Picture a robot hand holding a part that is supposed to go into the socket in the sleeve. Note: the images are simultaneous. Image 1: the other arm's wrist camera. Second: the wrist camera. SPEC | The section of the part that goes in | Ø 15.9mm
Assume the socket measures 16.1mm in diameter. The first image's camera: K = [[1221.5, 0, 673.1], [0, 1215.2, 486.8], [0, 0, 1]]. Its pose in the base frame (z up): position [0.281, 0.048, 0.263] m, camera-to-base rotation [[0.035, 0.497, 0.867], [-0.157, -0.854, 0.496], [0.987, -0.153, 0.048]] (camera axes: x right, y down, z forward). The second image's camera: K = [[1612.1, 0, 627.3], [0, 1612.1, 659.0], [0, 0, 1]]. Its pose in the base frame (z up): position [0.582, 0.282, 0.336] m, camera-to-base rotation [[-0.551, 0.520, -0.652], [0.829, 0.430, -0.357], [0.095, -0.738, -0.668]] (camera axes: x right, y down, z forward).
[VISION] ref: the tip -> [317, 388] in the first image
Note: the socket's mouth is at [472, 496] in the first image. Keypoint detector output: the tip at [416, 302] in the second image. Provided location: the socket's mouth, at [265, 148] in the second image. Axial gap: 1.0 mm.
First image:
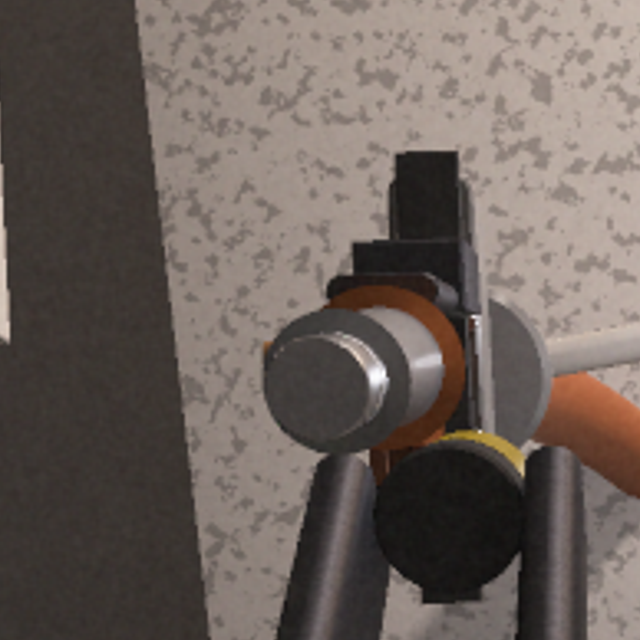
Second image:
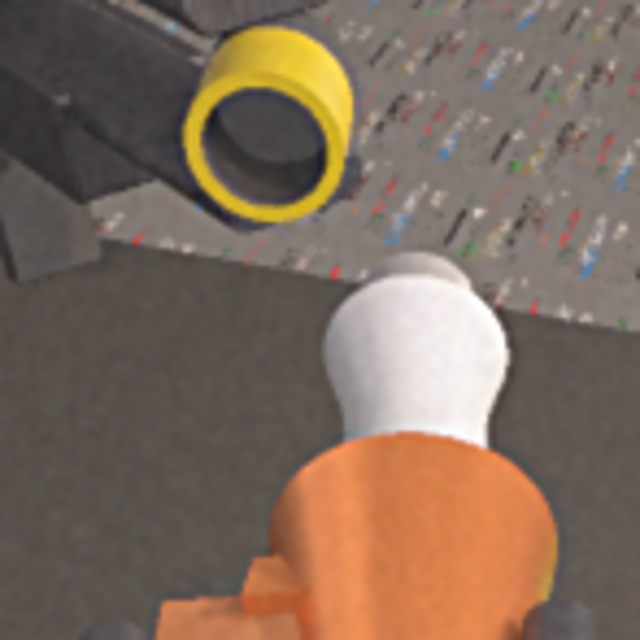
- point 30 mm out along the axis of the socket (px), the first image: [493, 475]
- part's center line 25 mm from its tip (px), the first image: [350, 378]
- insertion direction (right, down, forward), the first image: [0.04, 0.12, -0.99]
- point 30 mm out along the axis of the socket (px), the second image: [234, 258]
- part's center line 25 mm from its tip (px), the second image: [415, 403]
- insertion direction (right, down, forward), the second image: [-0.06, -0.65, 0.75]
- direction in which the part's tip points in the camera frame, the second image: [-0.09, -0.67, 0.74]
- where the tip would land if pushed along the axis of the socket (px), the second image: [416, 299]
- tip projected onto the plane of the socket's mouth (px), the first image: [315, 388]
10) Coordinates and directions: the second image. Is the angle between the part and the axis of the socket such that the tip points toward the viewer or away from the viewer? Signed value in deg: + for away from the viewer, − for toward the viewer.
-1
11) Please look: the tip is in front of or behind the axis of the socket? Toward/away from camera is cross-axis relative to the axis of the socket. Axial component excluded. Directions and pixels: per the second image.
behind
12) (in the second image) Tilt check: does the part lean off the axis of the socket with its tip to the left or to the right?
left
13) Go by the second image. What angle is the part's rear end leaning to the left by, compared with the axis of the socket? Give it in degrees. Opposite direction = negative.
-2
